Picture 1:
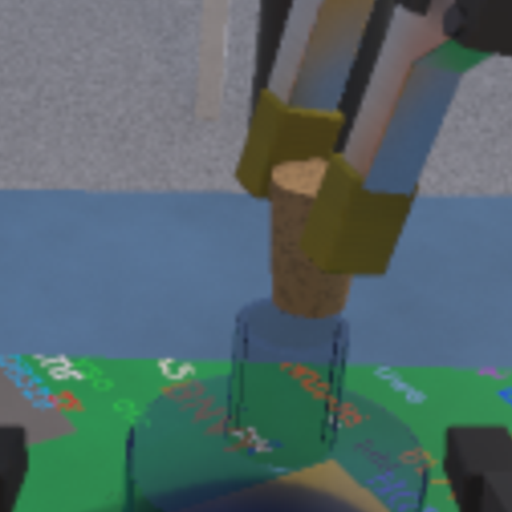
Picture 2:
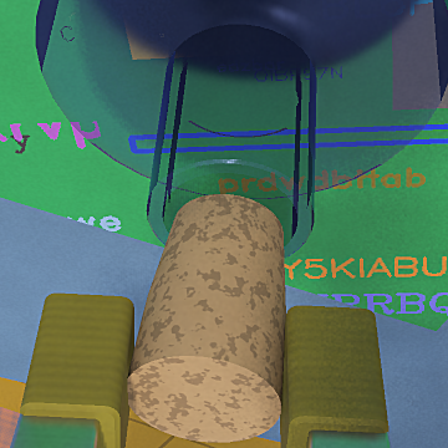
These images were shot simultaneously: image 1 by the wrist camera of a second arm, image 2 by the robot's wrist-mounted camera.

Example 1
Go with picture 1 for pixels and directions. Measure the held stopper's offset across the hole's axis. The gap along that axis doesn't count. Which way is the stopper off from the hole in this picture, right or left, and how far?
Right, 3 mm
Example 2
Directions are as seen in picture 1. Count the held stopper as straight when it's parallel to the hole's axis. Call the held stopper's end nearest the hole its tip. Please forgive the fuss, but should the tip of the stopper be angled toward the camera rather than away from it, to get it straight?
No
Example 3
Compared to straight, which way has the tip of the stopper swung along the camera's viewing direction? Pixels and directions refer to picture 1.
Toward the camera
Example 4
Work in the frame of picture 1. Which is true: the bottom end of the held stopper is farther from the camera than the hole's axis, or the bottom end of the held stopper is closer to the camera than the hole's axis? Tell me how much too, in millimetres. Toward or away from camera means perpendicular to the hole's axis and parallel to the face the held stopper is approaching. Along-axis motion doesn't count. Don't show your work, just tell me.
Farther, 2 mm
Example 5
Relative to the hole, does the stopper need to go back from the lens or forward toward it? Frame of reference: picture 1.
Forward toward the lens, 2 mm.
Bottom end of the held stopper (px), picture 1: (309, 301)
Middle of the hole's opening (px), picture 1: (293, 323)
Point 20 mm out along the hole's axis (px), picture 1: (303, 233)
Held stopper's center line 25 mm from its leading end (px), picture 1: (320, 182)
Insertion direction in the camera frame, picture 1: [-0.08, 0.84, 0.54]
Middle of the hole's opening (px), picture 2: (229, 219)
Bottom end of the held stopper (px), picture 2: (228, 231)
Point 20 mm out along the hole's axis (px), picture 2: (220, 342)
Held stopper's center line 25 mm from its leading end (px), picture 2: (203, 394)
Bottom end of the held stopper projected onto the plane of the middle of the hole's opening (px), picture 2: (230, 204)
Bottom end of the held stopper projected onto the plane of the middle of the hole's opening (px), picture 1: (306, 321)
